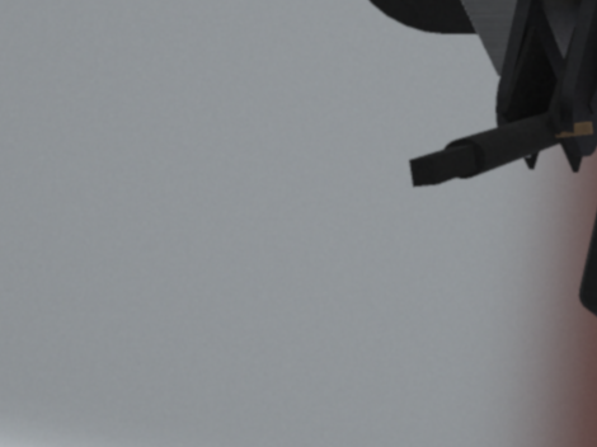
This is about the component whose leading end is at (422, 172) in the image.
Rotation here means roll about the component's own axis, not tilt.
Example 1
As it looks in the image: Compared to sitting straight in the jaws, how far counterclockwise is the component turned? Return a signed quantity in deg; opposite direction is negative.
+9

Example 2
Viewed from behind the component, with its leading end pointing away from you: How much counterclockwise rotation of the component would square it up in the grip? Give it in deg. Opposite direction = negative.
+9
